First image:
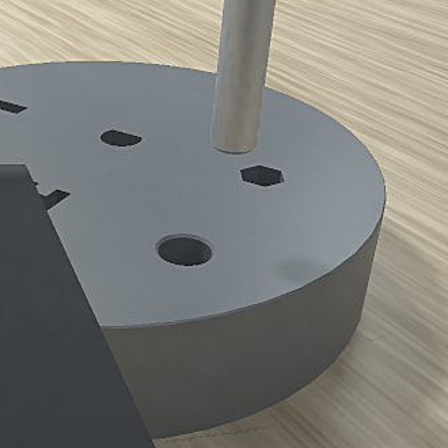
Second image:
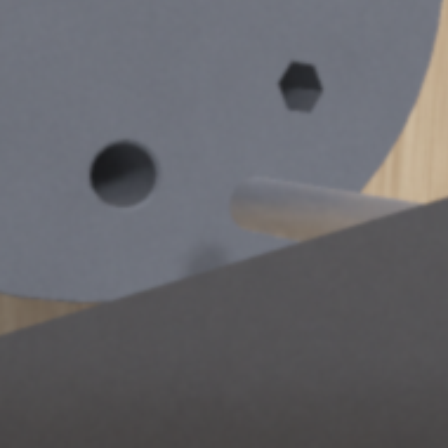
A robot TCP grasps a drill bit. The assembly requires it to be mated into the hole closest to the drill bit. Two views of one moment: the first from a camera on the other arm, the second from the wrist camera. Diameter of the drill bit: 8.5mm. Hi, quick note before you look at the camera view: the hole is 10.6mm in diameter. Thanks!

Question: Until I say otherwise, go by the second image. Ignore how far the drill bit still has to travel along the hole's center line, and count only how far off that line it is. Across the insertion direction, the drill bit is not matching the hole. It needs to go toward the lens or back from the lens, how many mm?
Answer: Toward the lens, 8.0 mm.

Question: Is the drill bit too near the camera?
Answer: No

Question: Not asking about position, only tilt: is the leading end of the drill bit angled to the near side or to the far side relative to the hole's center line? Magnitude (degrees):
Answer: near side, 1°

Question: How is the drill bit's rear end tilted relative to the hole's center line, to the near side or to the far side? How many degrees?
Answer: far side, 1°
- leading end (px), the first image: (232, 147)
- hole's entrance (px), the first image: (185, 249)
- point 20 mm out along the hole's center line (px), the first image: (192, 157)
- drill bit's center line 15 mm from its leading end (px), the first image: (241, 68)
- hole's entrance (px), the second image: (126, 175)
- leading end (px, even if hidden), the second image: (250, 203)
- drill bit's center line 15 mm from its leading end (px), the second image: (316, 215)
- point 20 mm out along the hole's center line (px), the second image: (200, 191)
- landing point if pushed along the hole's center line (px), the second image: (172, 186)
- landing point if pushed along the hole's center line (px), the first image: (222, 243)
